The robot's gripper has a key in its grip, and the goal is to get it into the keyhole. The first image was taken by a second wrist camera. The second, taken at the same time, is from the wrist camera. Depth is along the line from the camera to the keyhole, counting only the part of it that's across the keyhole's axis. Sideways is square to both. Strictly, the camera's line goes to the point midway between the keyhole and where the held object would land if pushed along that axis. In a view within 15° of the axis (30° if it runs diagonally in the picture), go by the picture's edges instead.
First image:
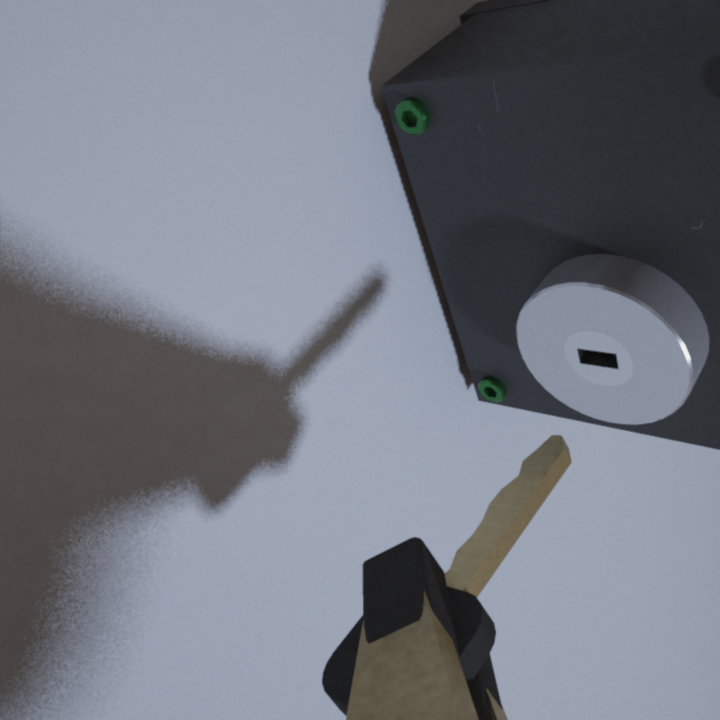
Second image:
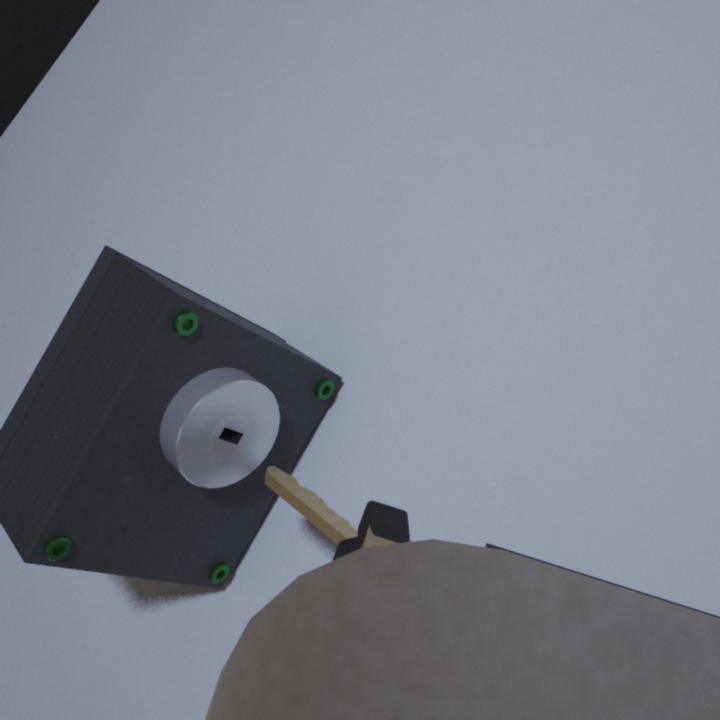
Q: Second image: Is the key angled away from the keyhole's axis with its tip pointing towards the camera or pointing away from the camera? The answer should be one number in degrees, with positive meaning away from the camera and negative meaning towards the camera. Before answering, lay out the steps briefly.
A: If it were straight, the key would be seen about 47° from end-on
It's seen about 51° from end-on
Its back end leans 51 - 47 = 4° away from the camera, so its tip points towards the camera
Answer: -4
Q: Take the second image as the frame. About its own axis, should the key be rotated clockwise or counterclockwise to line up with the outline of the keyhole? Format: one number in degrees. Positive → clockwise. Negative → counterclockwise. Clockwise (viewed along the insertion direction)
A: 17
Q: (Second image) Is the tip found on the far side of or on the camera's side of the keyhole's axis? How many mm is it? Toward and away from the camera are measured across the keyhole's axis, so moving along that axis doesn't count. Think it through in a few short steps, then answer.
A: The second image: tip at (269, 471), keyhole at (231, 436)
The first image: tip at (560, 441), keyhole at (597, 358)
Let g be the gap along the axis, d the offset away from the second image's camera, and s the offset downward in the second image
s ≈ 0.5 mm
In the second image it looks 12.3 mm out along the axis: 0.69 g + 0.73 d = 12.3
In the first image it looks 1.9 mm across the axis (right is positive): -0.97 d - 0.26 s = 1.9
Solving: g = 20.0 mm, d = -2.1 mm
Answer: 2.1 mm to the camera's side
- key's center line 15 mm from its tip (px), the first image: (510, 510)
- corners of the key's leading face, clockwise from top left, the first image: (551, 434), (561, 435), (569, 448), (559, 448)
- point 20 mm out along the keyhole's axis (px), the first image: (547, 437)
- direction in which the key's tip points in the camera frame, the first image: [0.62, -0.61, 0.50]
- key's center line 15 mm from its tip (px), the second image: (309, 504)
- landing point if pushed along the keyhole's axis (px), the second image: (225, 433)
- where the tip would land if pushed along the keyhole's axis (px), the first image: (610, 360)
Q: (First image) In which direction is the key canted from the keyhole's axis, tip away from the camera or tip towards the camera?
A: towards
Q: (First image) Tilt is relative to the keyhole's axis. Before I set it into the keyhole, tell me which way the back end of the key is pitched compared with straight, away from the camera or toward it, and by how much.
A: Away from the camera by 2°
